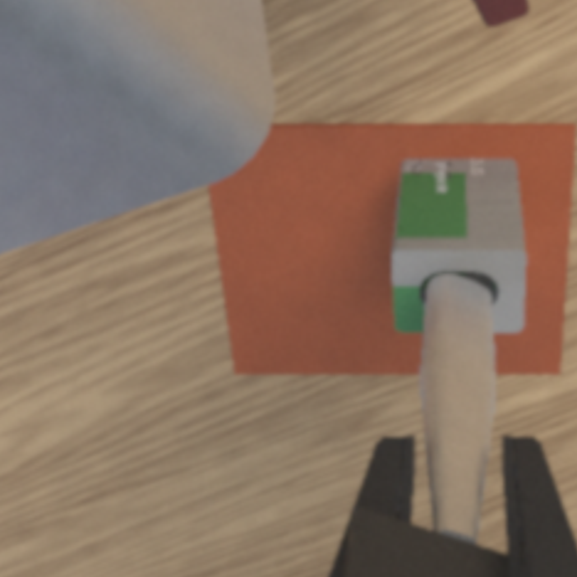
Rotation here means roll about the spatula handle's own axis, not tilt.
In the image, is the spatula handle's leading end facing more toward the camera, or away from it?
away

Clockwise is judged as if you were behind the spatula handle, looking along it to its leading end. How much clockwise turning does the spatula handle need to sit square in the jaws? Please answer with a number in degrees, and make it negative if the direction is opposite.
-21

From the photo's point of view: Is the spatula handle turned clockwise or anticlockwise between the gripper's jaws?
clockwise

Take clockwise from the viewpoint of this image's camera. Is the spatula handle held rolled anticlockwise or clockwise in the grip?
clockwise

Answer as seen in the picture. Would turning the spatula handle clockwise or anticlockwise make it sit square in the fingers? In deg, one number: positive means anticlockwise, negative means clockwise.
+21
